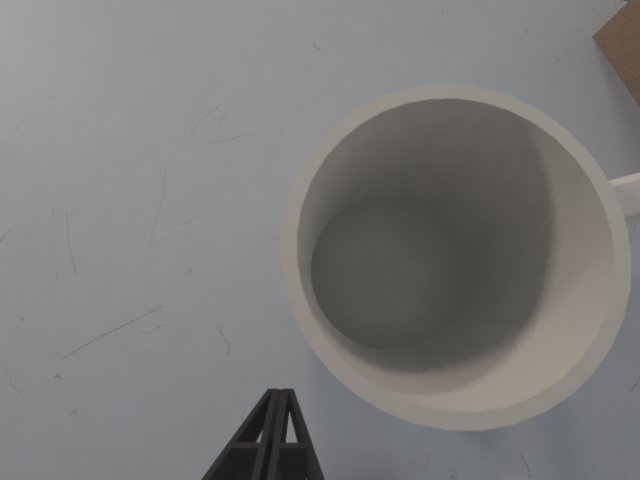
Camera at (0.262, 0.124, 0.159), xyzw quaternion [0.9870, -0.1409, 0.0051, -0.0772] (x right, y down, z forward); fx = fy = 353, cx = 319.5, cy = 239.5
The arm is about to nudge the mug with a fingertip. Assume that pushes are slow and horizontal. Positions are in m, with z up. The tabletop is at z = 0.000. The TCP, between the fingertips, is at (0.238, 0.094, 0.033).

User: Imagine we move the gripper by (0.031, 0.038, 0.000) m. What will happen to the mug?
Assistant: It slides, and turns clockwise by about 15° (seen from above).
